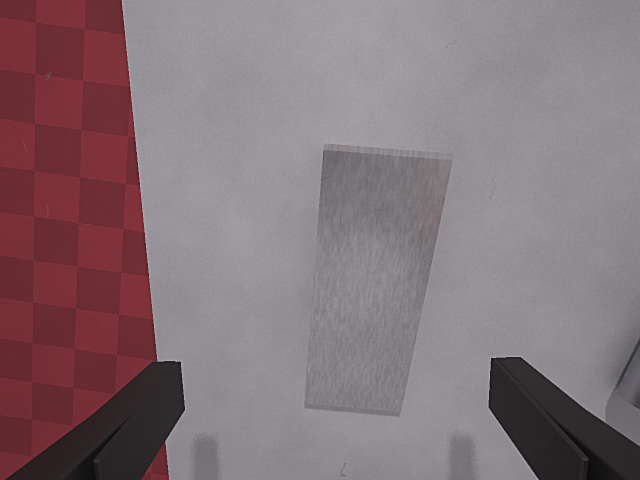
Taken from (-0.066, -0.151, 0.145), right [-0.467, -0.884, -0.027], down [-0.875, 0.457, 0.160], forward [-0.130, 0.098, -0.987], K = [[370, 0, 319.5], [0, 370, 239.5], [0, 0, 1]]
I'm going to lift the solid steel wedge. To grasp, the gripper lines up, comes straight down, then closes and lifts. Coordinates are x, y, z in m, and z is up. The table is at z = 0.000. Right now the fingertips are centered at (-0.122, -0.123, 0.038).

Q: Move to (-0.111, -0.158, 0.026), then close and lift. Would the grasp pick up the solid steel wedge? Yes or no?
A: No
